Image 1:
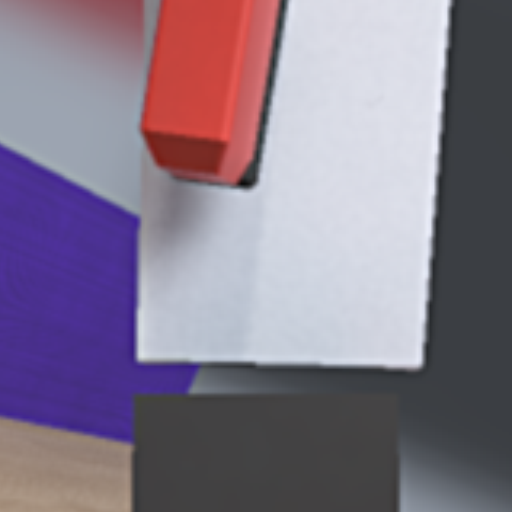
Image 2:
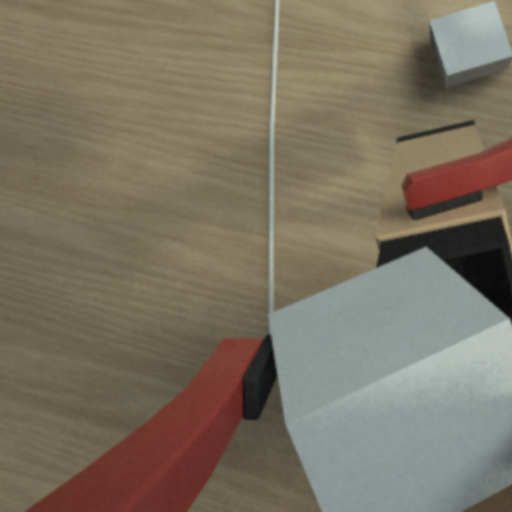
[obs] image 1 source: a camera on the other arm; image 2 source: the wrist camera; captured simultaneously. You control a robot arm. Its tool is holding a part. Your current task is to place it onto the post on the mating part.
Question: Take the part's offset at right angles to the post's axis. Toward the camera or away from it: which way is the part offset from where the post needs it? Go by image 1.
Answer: Away
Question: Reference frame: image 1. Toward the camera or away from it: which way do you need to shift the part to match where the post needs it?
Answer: Toward
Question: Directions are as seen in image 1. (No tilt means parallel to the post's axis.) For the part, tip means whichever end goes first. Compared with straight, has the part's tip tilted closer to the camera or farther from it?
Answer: Farther from the camera.
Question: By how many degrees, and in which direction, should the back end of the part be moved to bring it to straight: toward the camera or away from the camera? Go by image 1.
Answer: 20°, away from the camera
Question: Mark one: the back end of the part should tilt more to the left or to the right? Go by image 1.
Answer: left
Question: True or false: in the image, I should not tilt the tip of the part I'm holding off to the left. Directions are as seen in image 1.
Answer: True
